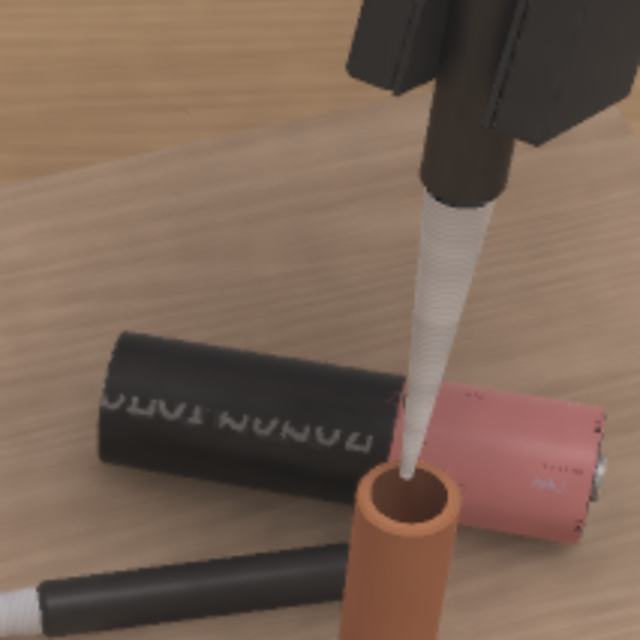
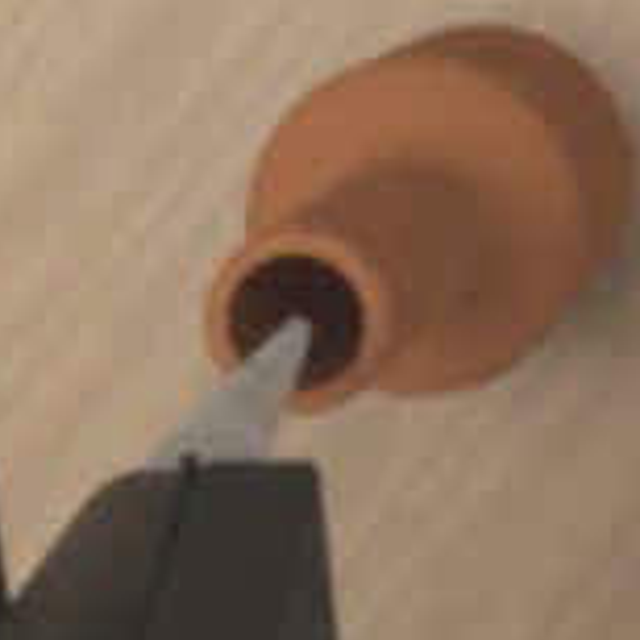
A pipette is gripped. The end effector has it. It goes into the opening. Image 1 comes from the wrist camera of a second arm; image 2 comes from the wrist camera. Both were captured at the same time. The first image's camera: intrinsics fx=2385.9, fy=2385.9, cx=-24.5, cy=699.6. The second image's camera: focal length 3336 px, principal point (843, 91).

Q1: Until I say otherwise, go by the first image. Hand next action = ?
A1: Tilt the pipette's tail end 6.8° towards the camera, pivoting on its tip. Shift the pipette 0.6 mm right. Then push it straight in.
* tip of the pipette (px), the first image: (406, 474)
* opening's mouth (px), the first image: (409, 494)
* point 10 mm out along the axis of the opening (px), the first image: (419, 423)
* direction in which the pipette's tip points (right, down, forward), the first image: [-0.01, 0.69, 0.73]
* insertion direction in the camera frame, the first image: [0.04, 0.60, 0.80]
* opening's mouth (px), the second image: (295, 322)
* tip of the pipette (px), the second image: (297, 330)
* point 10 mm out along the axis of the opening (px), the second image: (256, 354)
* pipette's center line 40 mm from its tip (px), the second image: (124, 604)
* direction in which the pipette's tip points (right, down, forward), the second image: [0.02, -0.21, 0.98]
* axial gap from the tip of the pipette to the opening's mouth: 2.5 mm
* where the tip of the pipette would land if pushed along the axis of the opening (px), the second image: (307, 322)
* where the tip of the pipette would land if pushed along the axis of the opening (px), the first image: (403, 492)
